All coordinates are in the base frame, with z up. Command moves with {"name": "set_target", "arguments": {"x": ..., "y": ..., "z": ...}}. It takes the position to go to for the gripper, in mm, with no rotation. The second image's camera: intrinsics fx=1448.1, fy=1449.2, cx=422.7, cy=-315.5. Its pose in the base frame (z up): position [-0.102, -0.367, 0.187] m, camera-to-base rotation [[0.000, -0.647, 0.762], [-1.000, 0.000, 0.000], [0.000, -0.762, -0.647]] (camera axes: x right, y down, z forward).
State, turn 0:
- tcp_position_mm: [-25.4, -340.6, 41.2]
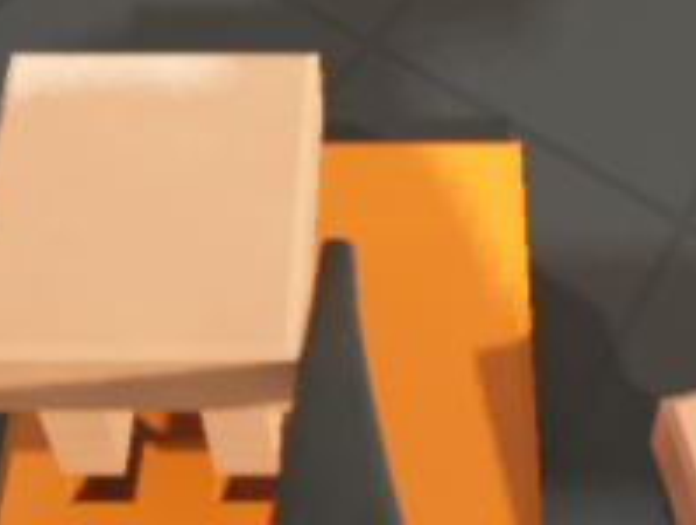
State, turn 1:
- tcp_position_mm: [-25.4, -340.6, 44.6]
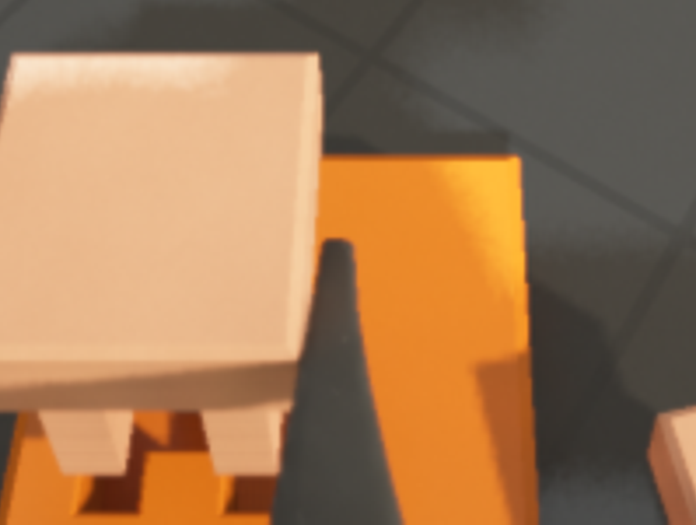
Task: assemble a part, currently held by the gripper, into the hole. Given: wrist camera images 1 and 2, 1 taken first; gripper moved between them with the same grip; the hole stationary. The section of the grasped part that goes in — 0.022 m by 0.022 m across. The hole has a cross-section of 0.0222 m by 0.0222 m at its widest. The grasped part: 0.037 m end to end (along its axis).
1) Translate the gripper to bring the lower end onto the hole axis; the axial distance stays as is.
{"name": "set_target", "arguments": {"x": -25.5, "y": -340.6, "z": 44.6}}

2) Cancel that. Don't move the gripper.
{"name": "set_target", "arguments": {"x": -25.4, "y": -340.6, "z": 44.6}}
